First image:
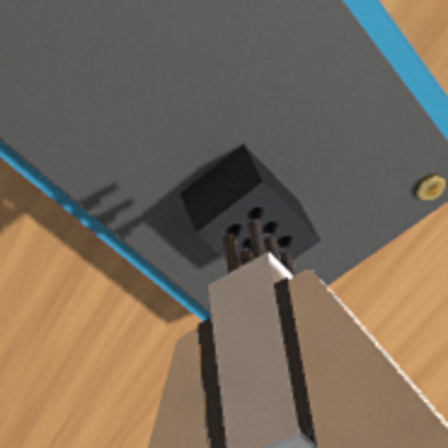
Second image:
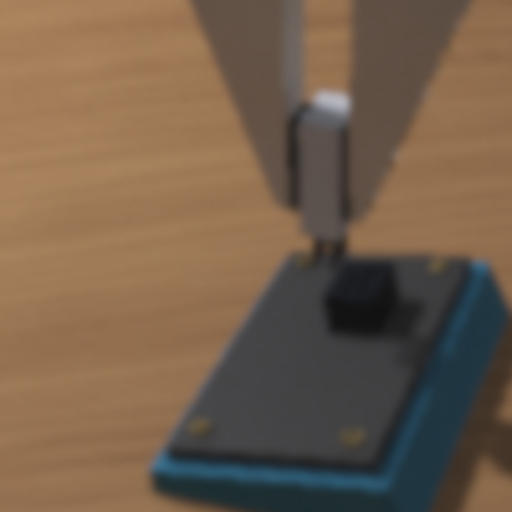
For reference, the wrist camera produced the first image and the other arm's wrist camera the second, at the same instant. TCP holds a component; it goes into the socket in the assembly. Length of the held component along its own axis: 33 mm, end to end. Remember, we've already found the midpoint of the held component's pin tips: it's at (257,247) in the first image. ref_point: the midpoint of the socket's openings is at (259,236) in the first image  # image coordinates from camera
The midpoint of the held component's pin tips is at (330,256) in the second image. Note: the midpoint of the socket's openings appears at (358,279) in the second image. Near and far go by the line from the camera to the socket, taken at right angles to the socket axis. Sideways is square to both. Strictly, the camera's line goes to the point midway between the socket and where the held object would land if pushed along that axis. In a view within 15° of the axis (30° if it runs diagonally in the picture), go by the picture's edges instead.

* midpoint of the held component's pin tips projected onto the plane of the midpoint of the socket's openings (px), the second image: (339,300)

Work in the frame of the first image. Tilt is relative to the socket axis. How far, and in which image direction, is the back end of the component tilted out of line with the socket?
11° to the left

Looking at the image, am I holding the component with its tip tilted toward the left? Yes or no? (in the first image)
No
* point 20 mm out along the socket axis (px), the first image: (310,340)

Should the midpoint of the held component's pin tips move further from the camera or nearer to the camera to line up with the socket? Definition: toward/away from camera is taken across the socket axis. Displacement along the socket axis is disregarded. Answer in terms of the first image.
further
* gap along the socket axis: 10.3 mm
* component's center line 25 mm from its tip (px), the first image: (285,412)
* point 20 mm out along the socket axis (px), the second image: (343,191)
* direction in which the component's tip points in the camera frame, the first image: [0.00, -0.76, 0.65]
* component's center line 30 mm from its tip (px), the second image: (330,122)
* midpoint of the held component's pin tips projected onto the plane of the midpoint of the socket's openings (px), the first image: (233,197)

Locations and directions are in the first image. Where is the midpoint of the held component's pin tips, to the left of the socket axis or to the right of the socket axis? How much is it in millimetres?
left, 0.8 mm

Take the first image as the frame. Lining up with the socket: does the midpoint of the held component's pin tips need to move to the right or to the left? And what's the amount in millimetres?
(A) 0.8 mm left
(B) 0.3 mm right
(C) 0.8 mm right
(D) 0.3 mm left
C

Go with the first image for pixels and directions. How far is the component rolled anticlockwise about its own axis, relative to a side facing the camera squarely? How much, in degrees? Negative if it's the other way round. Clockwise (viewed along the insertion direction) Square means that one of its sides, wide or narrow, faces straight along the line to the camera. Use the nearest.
26

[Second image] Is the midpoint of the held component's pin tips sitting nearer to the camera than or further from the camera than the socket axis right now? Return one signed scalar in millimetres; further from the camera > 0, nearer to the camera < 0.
-6.9

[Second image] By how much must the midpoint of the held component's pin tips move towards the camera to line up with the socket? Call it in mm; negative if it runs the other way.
-6.9
